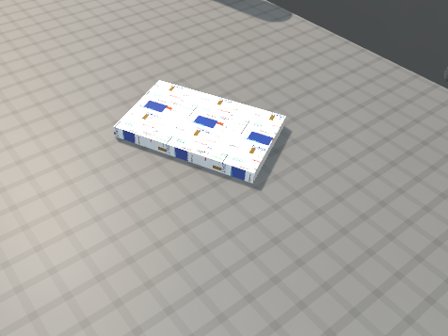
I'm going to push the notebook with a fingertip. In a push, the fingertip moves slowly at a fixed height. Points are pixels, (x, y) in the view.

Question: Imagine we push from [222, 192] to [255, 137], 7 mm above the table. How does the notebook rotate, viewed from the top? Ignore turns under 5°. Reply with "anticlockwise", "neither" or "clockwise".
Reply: anticlockwise
